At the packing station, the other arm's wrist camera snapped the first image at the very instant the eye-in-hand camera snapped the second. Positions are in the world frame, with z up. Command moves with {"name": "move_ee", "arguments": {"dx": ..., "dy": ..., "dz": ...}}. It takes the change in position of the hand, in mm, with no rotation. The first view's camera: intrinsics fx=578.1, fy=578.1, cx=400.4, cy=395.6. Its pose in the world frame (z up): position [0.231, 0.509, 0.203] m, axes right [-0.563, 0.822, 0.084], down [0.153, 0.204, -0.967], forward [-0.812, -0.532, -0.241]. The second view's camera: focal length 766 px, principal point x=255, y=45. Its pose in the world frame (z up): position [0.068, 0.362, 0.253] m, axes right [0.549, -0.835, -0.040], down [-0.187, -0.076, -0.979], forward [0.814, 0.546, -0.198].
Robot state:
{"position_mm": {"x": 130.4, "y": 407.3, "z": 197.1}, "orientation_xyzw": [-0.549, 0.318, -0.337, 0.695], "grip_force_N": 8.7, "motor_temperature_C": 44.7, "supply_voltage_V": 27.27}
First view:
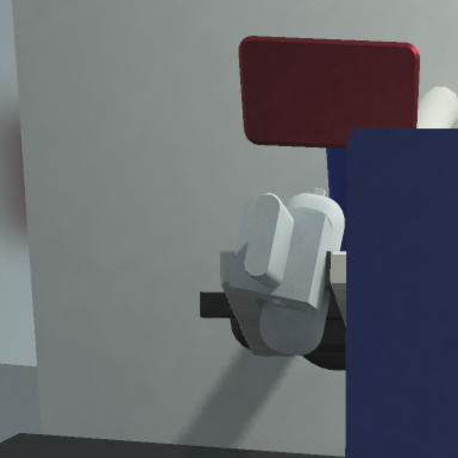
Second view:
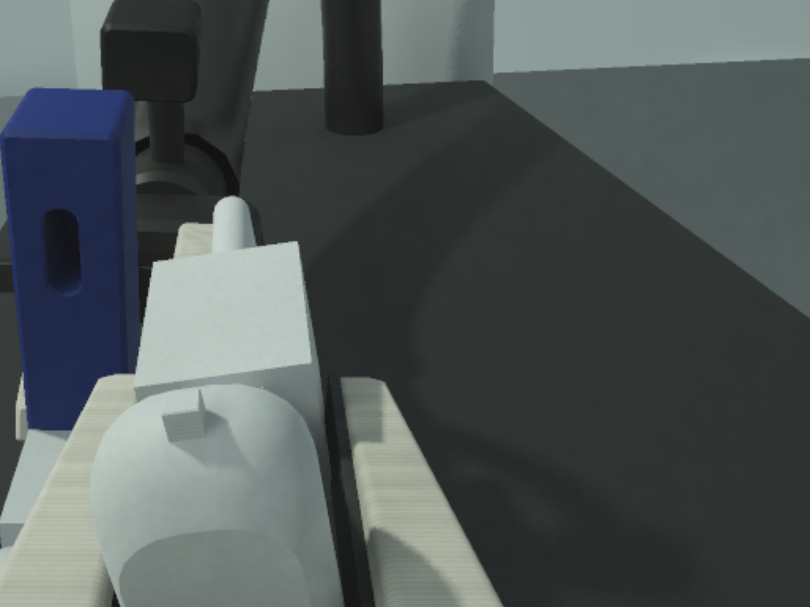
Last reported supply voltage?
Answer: 27.27 V
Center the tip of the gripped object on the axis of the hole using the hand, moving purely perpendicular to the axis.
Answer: {"name": "move_ee", "arguments": {"dx": -15.1, "dy": 27.9, "dz": -14.7}}
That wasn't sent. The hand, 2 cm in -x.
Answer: {"name": "move_ee", "arguments": {"dx": -20.0, "dy": 0.0, "dz": 0.0}}
